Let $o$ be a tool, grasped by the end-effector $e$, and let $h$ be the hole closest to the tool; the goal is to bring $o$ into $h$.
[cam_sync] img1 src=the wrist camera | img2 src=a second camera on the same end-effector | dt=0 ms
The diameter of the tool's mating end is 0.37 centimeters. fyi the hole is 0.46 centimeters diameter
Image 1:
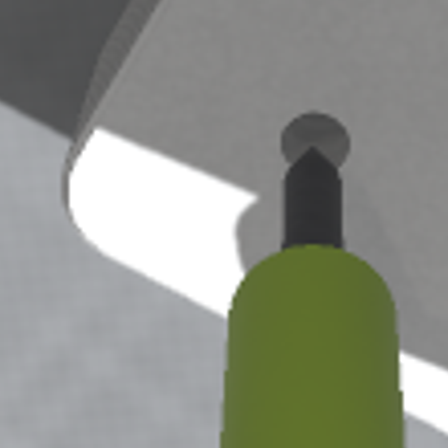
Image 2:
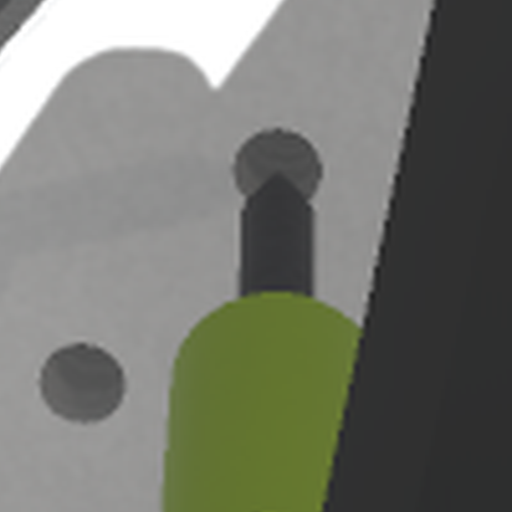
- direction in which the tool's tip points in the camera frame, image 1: [-0.01, -0.39, 0.92]
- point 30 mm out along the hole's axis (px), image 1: (286, 381)
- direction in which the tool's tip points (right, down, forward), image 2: [-0.01, -0.39, 0.92]
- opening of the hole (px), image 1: (315, 144)
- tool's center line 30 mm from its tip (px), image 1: (312, 362)
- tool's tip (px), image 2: (278, 175)
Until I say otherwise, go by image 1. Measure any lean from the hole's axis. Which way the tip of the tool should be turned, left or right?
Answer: It should be turned to the right.
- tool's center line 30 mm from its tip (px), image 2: (275, 439)
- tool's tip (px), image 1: (312, 150)
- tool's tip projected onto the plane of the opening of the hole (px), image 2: (279, 169)
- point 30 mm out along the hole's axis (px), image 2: (242, 391)
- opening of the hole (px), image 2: (277, 171)
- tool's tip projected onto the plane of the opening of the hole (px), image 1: (313, 143)
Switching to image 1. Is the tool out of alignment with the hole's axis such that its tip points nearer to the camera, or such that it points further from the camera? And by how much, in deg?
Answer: further, 4 degrees
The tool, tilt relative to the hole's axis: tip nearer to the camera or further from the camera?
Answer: further
